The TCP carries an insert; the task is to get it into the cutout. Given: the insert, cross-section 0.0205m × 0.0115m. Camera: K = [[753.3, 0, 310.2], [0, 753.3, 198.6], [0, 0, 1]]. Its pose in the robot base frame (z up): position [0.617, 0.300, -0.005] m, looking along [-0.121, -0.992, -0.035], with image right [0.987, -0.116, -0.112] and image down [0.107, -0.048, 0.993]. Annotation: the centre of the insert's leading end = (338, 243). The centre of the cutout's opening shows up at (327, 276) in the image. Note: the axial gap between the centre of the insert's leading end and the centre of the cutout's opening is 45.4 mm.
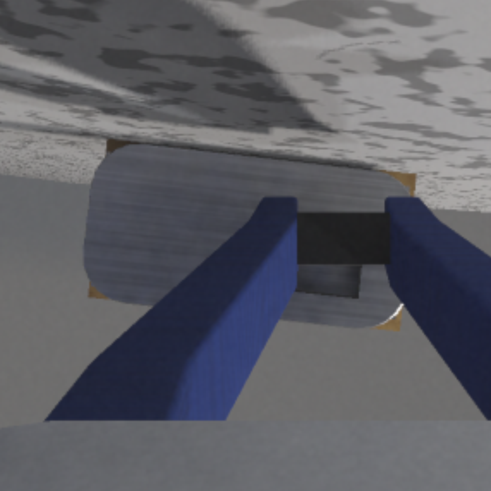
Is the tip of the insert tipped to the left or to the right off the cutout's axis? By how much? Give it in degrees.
right, 1°
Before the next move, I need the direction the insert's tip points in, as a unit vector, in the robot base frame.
[-0.11, -0.99, 0.06]
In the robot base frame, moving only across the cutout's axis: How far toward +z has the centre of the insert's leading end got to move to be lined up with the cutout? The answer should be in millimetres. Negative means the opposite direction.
12
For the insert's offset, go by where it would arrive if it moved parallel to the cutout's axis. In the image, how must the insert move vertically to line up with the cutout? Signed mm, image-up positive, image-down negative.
-12 mm
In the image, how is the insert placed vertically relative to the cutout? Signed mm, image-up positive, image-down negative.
+12 mm
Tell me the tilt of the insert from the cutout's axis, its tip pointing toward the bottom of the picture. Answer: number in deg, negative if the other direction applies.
4
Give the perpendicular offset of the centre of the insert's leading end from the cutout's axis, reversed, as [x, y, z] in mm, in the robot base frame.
[0.7, -0.1, 11.9]
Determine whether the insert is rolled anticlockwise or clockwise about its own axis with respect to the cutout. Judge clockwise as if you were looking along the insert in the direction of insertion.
anticlockwise
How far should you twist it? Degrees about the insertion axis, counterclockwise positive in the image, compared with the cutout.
-6
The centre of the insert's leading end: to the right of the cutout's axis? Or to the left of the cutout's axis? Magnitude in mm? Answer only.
right, 1 mm
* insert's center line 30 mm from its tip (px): (343, 238)
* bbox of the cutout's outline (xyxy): [293, 254, 362, 298]
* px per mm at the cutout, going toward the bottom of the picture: 3.1
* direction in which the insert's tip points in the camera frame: [0.00, 0.09, 1.00]
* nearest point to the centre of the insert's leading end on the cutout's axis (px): (336, 289)
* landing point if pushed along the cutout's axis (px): (329, 239)
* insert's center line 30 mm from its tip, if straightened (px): (346, 246)
